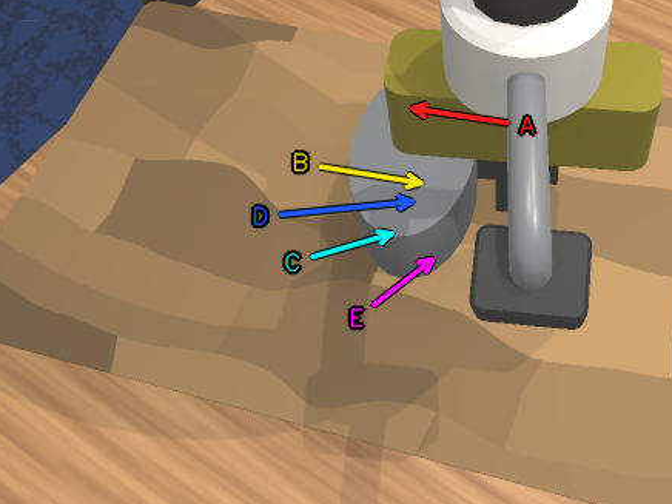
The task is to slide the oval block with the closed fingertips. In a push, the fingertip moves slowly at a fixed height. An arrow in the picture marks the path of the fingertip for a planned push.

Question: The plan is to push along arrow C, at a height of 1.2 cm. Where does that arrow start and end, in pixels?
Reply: From (312, 256) to (391, 233)

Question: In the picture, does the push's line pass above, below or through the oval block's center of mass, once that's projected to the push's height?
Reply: Below it

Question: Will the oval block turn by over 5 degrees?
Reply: Yes.
